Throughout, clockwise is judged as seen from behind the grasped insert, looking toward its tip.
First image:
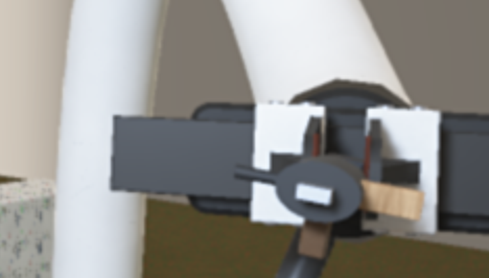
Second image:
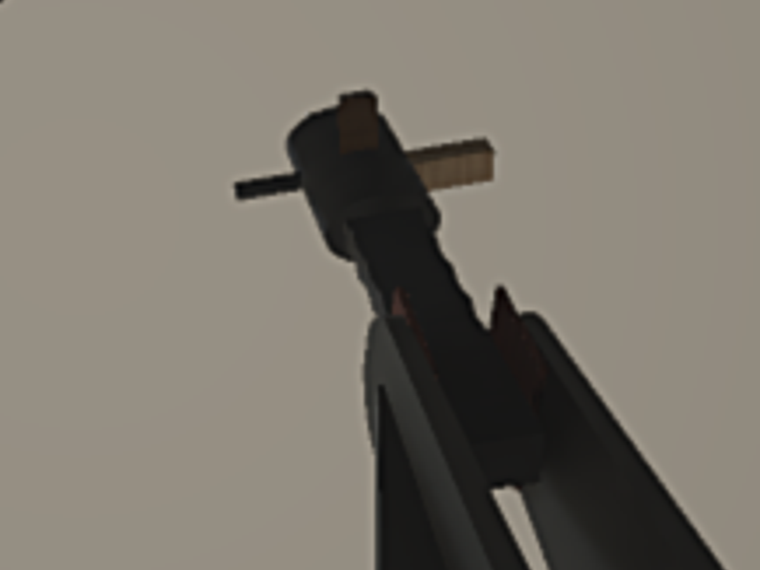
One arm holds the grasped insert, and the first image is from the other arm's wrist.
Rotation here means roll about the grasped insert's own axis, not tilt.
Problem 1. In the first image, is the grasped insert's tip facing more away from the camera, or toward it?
toward

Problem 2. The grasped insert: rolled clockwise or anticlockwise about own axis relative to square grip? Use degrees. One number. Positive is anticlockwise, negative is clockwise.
7
